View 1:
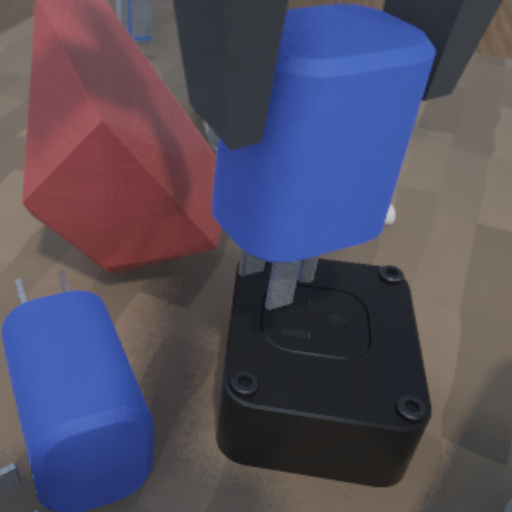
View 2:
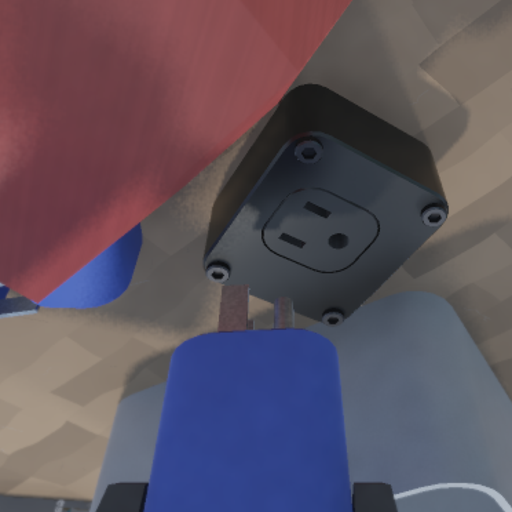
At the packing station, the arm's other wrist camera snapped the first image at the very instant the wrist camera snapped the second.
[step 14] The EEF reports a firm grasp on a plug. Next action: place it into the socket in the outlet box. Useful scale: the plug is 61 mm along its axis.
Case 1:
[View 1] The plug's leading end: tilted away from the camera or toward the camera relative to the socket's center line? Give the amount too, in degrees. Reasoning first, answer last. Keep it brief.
If it were straight, the plug would be seen about 49° from end-on
It's seen about 50° from end-on
Its rear end leans 50 - 49 = 1° away from the camera, so its leading end points toward the camera
So: Toward, 1 deg
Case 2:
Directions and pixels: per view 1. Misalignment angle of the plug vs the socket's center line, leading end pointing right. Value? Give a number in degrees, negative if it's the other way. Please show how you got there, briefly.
Leading end at x=282, y=283
50 mm back along its center line: x=321, y=87
If it were straight, that would be at x=318, y=90
The difference has a component of 2.0 px right
At about 5.31 px/mm, that's 2.0 / 5.31 = 0.4 mm
Its rear end leans asin(0.4 / 50) = 0° that way
So: 0
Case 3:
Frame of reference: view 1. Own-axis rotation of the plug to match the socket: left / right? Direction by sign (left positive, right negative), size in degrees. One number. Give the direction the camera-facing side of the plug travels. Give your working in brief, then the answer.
Across its leading end, its midline runs from x=252, y=291 to x=311, y=275
Matched to the socket, that would run from x=248, y=278 to x=317, y=288
So it's rolled about 33° right
So: 33
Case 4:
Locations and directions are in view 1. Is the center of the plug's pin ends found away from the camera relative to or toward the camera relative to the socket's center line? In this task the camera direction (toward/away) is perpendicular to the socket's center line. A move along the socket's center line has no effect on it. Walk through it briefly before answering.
View 1: leading end at x=282, y=283, socket at x=315, y=319
View 2: leading end at x=259, y=303, socket at x=320, y=233
Let g be the gap along the axis, d the offset away from view 1's camera, and s the offset to the right in view 1
s ≈ -9.7 mm
In view 1 it looks 6.4 mm out along the axis: 0.73 g + 0.69 d + 0.03 s = 6.4
In view 2 it looks 16.4 mm out along the axis: 0.67 g - 0.55 d + 0.5 s = 16.4
Solving: g = 21.2 mm, d = -12.8 mm
So: Toward
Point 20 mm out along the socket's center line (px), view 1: x=328, y=263
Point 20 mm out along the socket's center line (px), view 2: x=323, y=288
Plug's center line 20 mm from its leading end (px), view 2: x=257, y=372
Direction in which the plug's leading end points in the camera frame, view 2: [-0.06, -0.62, 0.78]
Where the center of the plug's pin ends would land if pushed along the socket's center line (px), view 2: x=263, y=243
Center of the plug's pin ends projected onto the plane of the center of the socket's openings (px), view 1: x=271, y=343
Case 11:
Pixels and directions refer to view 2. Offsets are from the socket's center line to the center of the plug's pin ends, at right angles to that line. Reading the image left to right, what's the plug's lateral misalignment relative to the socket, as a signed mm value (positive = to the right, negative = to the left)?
-15.5 mm
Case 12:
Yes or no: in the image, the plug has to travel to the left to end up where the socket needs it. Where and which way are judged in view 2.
No
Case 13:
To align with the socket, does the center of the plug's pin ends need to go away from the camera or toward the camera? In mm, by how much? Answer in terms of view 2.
Toward, 4.1 mm
